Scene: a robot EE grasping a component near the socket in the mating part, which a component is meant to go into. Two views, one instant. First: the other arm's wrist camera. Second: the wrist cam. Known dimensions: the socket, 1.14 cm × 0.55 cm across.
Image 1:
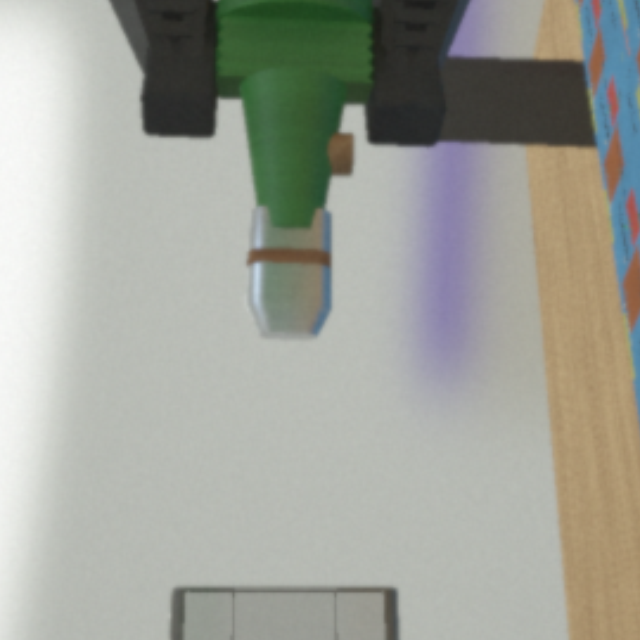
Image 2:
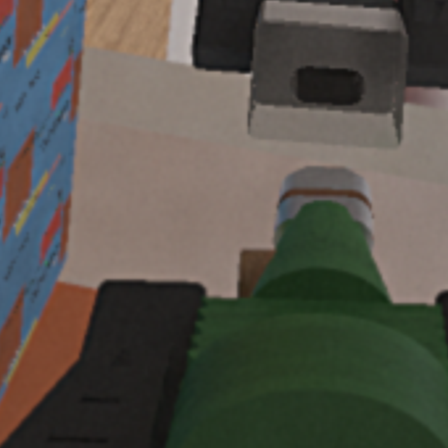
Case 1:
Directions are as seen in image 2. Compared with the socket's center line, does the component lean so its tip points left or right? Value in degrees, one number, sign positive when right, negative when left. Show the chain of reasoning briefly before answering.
Tip at [325, 180]
30 mm back along its center line: [321, 307]
If it were straight, that would be at [328, 308]
The difference has a component of 7.1 px left
At about 10.44 px/mm, that's 7.1 / 10.44 = 0.7 mm
Its back end leans asin(0.7 / 30) = 1° that way, so its tip points right
Answer: 1

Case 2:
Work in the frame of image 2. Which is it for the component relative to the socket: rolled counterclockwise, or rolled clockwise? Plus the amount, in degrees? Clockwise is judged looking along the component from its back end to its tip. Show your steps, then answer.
Across its tip, its midline runs from [295, 179] to [354, 181]
Matched to the socket, that would run from [295, 177] to [354, 183]
So it's rolled about 3° counterclockwise
Answer: 3° counterclockwise

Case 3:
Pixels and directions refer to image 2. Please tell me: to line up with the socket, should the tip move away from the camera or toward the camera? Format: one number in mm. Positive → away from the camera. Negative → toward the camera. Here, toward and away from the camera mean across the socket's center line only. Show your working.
Image 2: tip at [325, 180], socket at [327, 85]
Image 1: tip at [288, 336], socket at [284, 589]
Let g be the gap along the axis, d the offset away from image 2's camera, and s the offset to the right in image 2
s ≈ -0.7 mm
In image 2 it looks 11.0 mm out along the axis: 0.3 g + 0.95 d + 0.01 s = 11.0
In image 1 it looks 29.0 mm out along the axis: 1.0 g - 0.03 d = 29.0
Solving: g = 29.1 mm, d = 2.4 mm
Answer: -2.4
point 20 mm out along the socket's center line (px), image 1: [284, 405]
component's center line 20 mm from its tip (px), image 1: [291, 189]
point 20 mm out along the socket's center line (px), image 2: [329, 134]
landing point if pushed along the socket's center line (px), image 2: [323, 101]
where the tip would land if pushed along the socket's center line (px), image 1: [288, 590]
